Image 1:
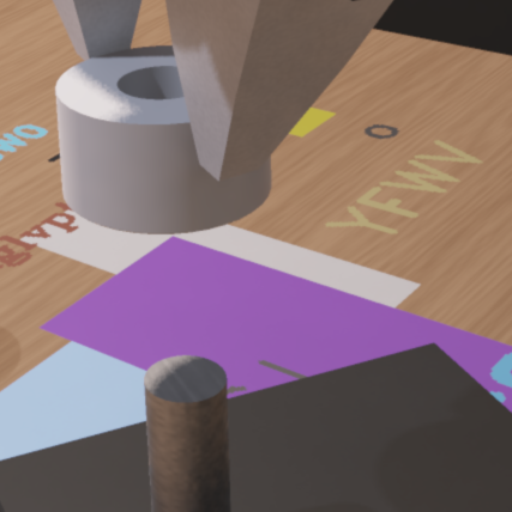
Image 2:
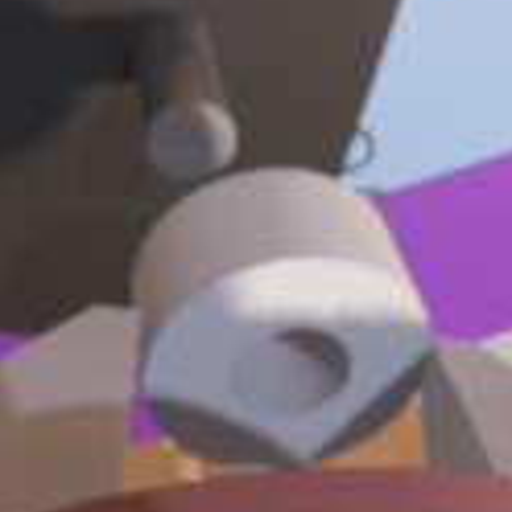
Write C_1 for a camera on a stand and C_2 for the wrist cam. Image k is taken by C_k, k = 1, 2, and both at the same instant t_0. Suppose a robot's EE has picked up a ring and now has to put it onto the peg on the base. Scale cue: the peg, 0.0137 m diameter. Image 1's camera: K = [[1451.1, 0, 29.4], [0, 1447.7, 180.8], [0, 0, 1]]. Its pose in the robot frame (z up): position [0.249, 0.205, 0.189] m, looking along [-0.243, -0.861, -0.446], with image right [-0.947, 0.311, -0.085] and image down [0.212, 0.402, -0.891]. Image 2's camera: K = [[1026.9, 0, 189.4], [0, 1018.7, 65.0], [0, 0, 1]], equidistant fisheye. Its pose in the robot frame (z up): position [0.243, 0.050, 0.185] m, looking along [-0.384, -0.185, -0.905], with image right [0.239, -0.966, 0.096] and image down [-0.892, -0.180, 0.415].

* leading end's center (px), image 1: [166, 187]
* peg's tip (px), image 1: [185, 378]
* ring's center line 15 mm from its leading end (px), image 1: [163, 100]
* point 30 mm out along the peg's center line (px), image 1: [178, 219]
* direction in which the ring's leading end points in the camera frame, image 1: [0.07, 0.90, 0.42]
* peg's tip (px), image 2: [190, 141]
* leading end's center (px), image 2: [263, 278]
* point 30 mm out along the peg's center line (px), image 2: [213, 254]
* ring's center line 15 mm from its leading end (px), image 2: [285, 356]
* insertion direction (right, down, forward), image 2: [-0.10, -0.42, 0.90]
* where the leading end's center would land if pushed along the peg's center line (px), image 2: [230, 153]
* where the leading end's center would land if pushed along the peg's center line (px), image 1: [174, 357]

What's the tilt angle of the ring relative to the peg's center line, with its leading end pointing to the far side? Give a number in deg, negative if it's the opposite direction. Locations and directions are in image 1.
-1

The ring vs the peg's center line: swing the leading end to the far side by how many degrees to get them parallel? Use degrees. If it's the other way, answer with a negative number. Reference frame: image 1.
1

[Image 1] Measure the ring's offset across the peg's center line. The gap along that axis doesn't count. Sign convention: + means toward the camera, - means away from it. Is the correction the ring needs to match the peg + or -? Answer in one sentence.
The correction is +.

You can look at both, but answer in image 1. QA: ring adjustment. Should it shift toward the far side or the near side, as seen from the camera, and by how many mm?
Near side, 6.3 mm

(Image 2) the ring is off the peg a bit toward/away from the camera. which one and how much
away, 3.6 mm

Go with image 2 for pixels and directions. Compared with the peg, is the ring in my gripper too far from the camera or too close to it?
It's too far from the camera.
